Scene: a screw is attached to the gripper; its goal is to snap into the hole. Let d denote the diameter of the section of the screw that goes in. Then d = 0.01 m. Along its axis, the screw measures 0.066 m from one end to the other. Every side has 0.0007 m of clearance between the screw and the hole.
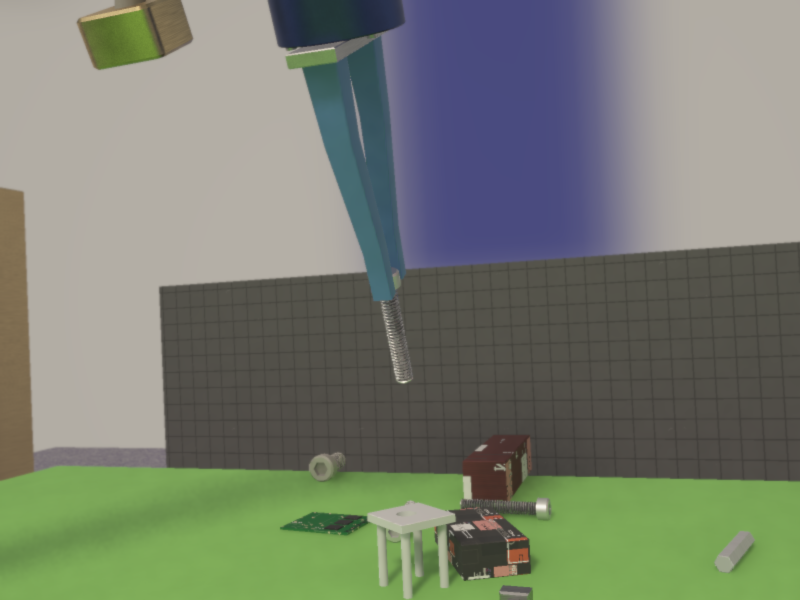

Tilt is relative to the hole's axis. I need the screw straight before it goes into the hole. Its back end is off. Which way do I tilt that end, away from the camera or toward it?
Away from the camera.
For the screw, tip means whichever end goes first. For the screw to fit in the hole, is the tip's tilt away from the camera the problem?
Yes
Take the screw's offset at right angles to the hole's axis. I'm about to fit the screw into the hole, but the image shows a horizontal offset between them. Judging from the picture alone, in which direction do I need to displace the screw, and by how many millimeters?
Left, 2.7 mm.
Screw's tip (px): [404, 378]
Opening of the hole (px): [406, 513]
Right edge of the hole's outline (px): [416, 513]
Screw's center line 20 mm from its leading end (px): [398, 347]
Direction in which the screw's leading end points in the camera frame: [0.17, 0.89, 0.42]
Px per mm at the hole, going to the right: 1.8
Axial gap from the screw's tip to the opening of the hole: 75.2 mm
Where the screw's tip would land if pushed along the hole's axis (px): [411, 514]
